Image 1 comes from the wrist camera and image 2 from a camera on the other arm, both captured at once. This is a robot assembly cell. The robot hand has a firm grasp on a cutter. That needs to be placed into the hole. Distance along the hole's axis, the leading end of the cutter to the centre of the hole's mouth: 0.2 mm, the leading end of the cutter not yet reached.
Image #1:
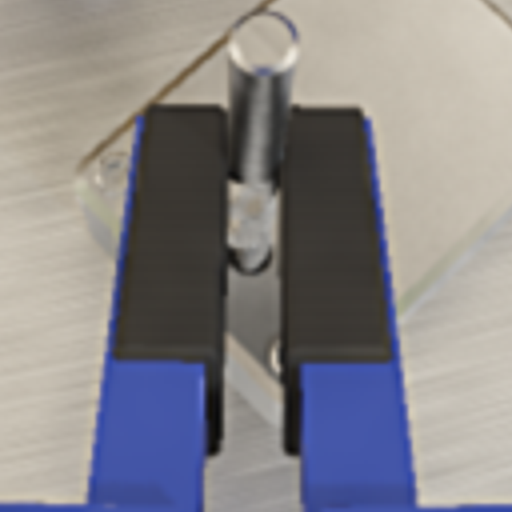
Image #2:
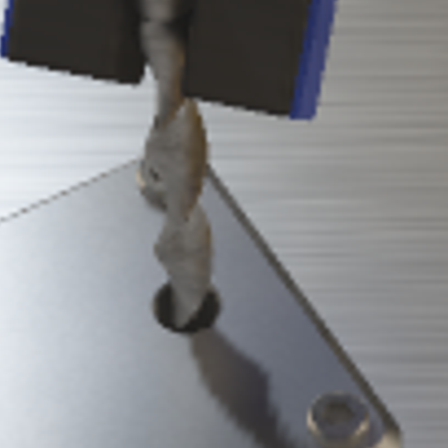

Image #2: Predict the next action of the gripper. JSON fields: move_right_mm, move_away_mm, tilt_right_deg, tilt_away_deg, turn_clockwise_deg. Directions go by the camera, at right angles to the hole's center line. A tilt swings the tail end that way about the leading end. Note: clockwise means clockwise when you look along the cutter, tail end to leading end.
{"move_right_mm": -0.1, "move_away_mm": 0.1, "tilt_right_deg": 0, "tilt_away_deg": 0, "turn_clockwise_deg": 0}
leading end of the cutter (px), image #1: (247, 250)
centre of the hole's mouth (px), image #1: (248, 251)
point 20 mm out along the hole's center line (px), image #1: (251, 212)
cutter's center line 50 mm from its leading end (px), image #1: (257, 133)
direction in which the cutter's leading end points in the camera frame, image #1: [-0.04, 0.34, 0.94]
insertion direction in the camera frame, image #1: [-0.04, 0.34, 0.94]
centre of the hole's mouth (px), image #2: (186, 305)
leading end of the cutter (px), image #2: (187, 305)
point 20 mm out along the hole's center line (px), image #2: (176, 170)
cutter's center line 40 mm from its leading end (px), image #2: (164, 8)
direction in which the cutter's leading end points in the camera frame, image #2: [-0.04, 0.52, 0.86]
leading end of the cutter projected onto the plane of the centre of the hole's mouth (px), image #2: (187, 306)
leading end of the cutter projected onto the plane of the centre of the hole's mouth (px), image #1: (247, 250)
